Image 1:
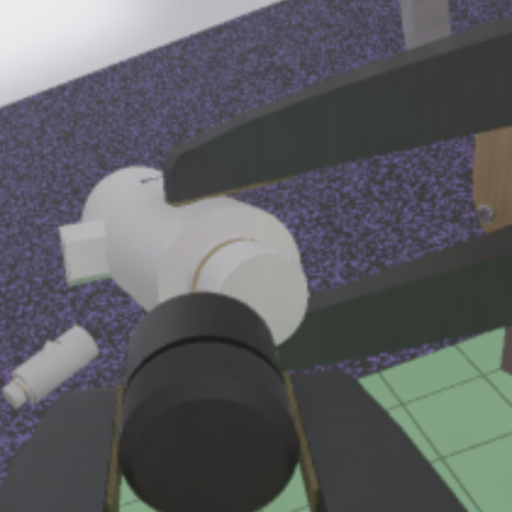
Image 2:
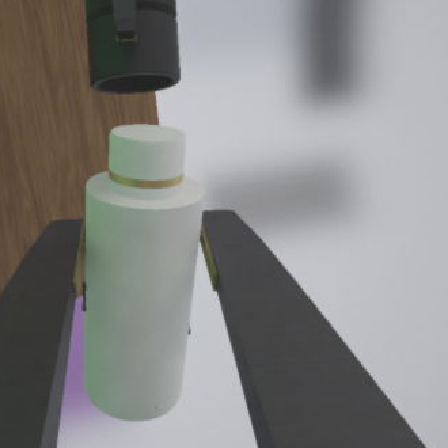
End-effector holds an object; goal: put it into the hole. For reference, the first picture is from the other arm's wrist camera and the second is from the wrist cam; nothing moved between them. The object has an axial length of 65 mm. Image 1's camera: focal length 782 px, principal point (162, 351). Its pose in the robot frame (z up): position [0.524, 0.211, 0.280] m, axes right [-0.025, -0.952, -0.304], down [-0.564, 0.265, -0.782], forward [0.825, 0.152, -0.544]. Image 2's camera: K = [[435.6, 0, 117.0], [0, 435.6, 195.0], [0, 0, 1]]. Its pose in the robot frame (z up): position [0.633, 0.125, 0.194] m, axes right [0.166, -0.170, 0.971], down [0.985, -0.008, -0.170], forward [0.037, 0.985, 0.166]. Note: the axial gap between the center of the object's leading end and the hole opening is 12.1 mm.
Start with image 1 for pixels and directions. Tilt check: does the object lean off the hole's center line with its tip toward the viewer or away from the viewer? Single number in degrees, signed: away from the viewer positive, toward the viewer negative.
-5
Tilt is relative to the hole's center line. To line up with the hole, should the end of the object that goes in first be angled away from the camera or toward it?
away
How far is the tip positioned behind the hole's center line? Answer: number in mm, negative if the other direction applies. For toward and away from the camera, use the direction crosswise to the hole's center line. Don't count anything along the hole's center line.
-1.1
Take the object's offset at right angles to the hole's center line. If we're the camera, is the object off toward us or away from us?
toward us
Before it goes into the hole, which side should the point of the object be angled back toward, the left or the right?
It should be angled back toward the left.
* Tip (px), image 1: (263, 302)
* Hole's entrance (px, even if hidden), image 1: (201, 358)
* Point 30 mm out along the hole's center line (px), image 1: (195, 273)
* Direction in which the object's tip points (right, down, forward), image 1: [0.32, 0.32, -0.89]
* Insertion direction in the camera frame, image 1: [-0.01, 0.48, -0.88]
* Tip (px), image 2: (148, 132)
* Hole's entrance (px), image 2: (135, 84)
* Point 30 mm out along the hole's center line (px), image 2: (143, 216)
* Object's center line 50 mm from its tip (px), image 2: (135, 331)
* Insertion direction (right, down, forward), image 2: [-0.06, -1.00, -0.02]
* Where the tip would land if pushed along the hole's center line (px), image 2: (144, 73)
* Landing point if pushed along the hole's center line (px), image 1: (272, 340)
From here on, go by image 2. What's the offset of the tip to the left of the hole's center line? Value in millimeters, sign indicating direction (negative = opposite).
-2.2
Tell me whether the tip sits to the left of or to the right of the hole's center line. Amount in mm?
Right, 2.2 mm
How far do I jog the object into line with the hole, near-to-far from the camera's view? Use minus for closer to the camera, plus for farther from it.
+9.8 mm
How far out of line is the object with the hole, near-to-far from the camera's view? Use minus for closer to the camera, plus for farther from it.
-9.8 mm
